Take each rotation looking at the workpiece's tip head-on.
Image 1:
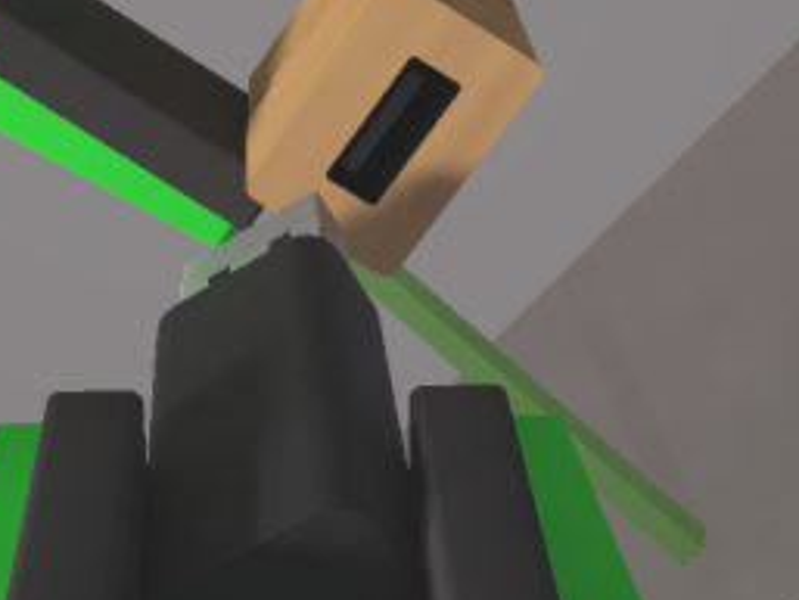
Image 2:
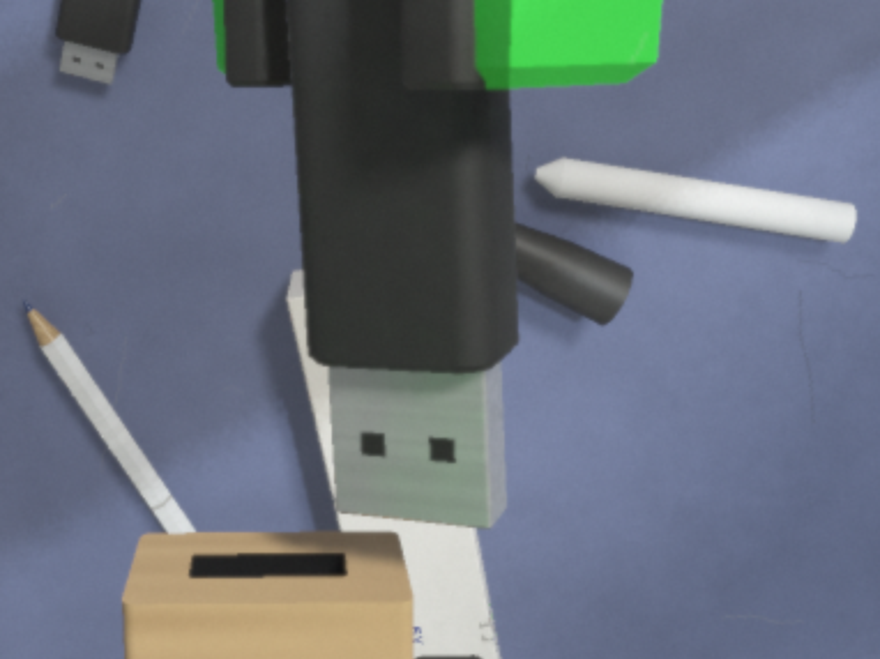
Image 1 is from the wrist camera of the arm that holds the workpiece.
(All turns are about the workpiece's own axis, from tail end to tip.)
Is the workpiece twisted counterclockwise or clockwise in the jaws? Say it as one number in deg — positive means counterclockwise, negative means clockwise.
-31
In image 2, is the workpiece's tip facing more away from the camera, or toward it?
away
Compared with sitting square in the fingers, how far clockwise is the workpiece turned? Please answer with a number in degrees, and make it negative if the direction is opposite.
31
